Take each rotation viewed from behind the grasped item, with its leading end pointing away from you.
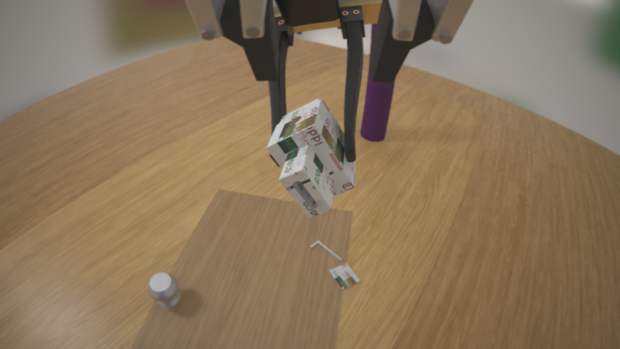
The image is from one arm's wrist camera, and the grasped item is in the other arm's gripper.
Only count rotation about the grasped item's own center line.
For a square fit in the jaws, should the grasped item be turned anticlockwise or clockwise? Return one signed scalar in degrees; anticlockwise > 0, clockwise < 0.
21.5
